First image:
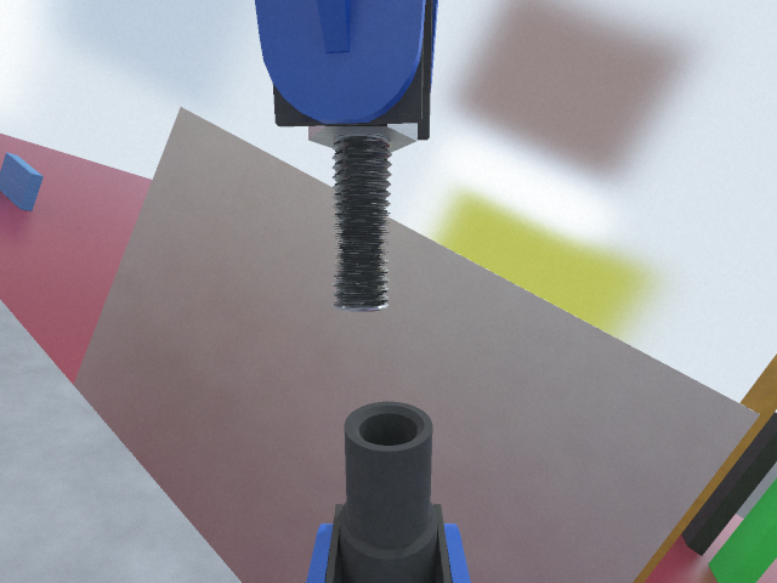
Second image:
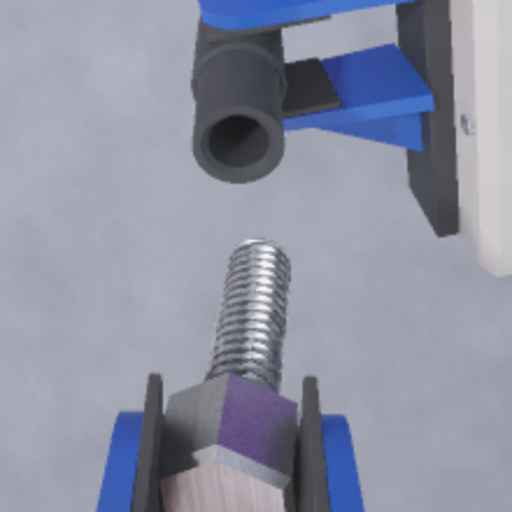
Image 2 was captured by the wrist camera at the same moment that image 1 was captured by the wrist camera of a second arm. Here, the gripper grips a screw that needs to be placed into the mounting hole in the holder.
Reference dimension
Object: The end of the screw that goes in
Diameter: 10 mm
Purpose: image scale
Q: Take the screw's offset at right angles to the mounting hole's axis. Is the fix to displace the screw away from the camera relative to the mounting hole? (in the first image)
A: Yes

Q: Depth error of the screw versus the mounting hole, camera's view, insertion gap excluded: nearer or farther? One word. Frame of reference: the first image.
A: nearer

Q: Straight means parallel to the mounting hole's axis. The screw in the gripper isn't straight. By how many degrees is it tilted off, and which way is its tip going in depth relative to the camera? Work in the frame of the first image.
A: 7.3°, tip toward the camera

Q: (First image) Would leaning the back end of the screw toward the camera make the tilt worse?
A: No

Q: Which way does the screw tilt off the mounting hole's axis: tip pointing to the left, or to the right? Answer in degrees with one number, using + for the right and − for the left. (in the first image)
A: -1.4

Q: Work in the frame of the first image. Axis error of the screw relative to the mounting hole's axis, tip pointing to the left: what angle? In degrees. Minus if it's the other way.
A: 1.4
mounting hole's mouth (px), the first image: [388, 423]
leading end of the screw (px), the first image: [360, 307]
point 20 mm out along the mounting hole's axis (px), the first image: [388, 325]
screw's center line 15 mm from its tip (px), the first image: [361, 219]
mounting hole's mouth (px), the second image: [238, 145]
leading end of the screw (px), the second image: [260, 261]
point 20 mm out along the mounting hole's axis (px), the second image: [237, 220]
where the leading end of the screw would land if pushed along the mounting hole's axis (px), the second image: [257, 165]
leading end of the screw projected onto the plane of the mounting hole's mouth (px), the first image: [362, 432]

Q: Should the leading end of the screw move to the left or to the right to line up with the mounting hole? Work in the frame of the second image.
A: left

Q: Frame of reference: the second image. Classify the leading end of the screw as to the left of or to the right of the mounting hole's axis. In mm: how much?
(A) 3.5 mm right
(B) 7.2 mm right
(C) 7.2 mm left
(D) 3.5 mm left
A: A
